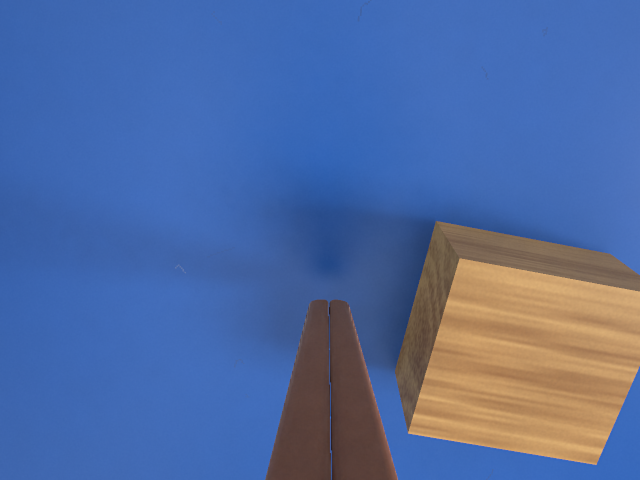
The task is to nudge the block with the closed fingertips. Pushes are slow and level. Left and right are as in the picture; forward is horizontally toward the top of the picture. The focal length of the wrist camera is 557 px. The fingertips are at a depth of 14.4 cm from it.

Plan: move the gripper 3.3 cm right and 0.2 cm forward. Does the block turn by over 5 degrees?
Yes
